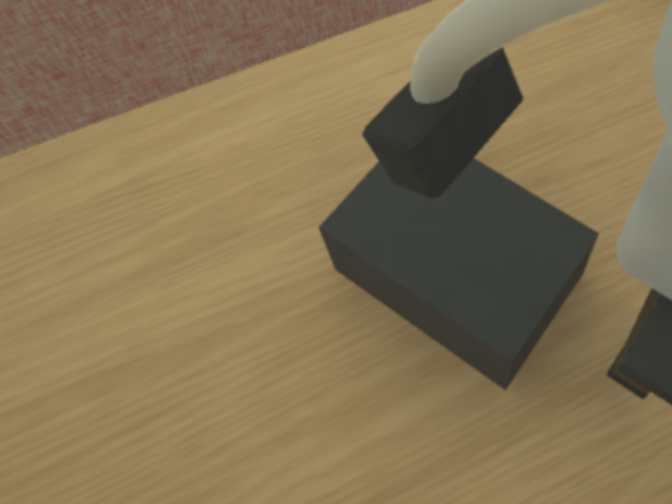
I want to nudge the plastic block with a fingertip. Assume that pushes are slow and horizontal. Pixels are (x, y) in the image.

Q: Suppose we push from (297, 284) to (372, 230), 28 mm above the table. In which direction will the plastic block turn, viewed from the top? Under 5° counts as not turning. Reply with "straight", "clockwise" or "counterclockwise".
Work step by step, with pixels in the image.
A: In the image, it goes mostly right.
The center of mass is at (458, 252). Projected to the push's height, it's at (458, 246).
The push's line passes above the center of mass.
Pushing right, above the center of mass, turns it clockwise.
Answer: clockwise
